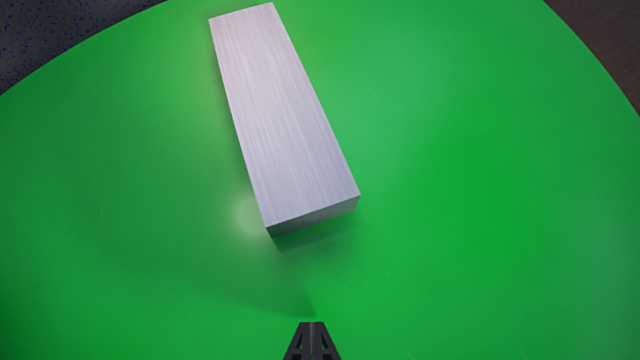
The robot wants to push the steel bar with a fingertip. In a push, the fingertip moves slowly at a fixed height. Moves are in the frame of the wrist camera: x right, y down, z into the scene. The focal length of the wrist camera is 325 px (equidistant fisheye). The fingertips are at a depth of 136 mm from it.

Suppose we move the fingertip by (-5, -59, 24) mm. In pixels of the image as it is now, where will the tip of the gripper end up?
(301, 192)

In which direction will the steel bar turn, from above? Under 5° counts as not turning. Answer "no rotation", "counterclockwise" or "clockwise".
no rotation

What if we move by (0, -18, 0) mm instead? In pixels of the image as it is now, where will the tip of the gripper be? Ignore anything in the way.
(311, 287)

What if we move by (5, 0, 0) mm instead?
(322, 325)
